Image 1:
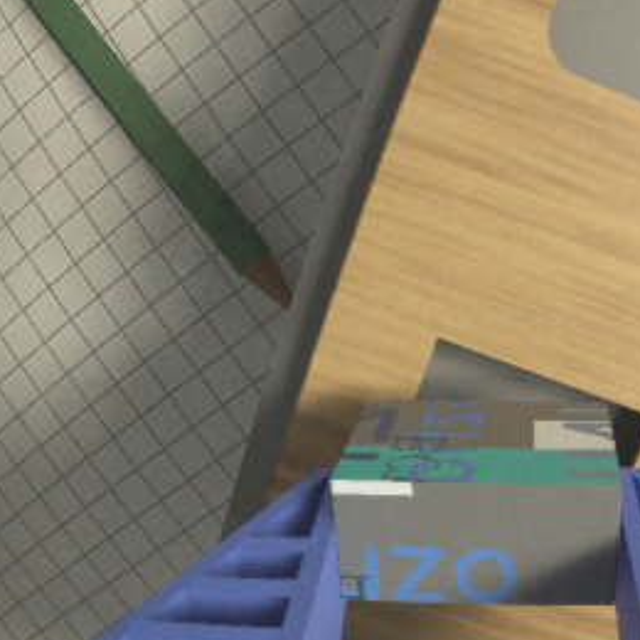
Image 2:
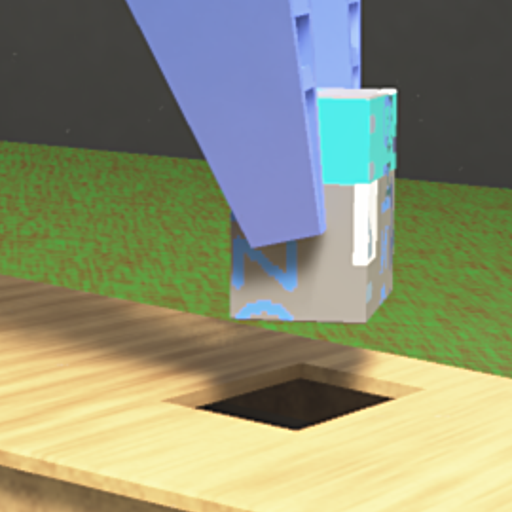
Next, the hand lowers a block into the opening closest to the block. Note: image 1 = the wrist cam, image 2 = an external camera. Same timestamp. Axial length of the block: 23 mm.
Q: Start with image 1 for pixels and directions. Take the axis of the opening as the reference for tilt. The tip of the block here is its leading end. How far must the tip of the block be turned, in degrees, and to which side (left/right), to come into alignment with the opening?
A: 2 degrees, left
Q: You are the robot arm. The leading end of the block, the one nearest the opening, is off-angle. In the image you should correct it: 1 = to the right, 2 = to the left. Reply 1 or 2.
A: 2
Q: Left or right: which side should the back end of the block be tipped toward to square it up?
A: Right
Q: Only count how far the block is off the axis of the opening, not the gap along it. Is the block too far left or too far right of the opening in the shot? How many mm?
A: Left, 5 mm
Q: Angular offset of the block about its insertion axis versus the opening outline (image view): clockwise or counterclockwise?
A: counterclockwise
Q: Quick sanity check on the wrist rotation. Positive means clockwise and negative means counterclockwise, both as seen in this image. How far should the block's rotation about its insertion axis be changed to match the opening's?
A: 21°
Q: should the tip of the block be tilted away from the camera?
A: yes
